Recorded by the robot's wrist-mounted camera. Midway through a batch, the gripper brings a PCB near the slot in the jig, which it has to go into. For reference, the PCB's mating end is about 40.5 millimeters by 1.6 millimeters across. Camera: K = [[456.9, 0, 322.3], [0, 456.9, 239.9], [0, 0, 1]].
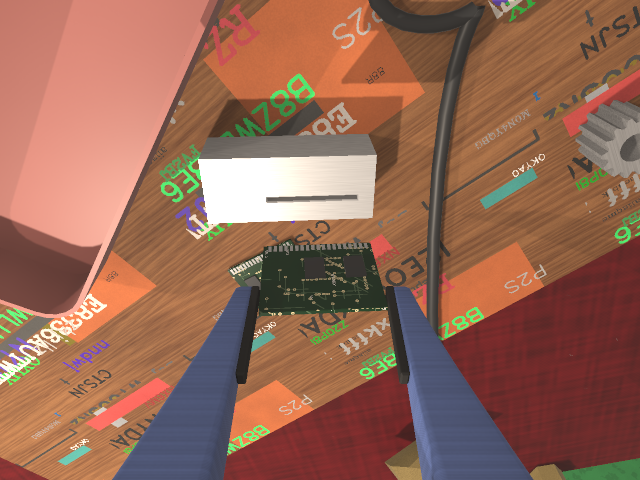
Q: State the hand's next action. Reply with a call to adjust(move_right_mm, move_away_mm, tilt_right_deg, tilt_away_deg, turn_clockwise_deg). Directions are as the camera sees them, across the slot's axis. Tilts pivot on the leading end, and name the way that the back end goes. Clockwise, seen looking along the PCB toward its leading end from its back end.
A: adjust(0.0, 0.2, 0, 0, 0)
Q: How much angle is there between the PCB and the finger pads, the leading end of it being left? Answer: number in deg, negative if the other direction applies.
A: 4
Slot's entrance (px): (312,198)
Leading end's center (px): (317,245)
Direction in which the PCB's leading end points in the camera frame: [-0.07, -0.54, 0.84]
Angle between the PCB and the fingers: 4 deg
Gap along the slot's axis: 38.7 mm
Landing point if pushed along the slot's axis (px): (312,198)
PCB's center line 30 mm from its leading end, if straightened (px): (322,296)
